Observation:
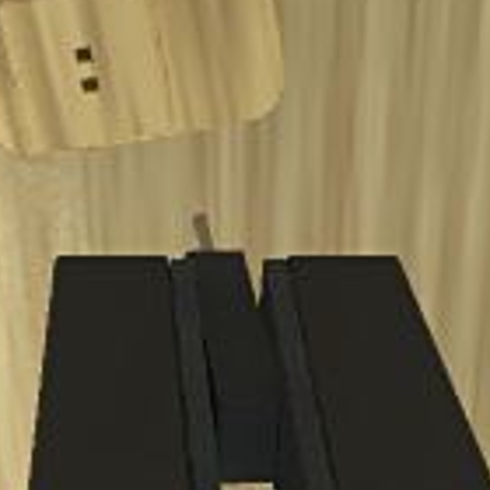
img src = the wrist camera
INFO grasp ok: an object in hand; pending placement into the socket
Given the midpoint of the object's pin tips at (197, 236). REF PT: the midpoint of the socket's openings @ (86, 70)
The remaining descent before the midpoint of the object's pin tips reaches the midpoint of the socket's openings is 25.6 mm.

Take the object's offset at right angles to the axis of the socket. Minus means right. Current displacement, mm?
-8.5 mm
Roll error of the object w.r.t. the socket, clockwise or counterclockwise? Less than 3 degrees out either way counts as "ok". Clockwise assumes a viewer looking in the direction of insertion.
Clockwise
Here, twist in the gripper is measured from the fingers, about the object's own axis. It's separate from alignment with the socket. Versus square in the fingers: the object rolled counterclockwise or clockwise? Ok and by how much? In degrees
0 degrees
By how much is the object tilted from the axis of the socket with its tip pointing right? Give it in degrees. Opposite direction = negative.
-4
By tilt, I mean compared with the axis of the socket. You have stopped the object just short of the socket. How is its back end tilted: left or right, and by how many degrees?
Right, 4°
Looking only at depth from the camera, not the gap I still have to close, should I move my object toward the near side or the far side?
Toward the near side.
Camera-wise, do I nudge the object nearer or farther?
nearer
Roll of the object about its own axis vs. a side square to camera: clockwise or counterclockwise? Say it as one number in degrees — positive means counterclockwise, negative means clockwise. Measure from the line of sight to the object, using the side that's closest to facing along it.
-14
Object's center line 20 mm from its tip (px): (239, 409)
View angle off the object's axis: 39 degrees
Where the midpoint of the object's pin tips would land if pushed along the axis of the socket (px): (175, 70)
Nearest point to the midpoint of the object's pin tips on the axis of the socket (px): (93, 236)
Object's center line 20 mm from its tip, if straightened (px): (221, 411)
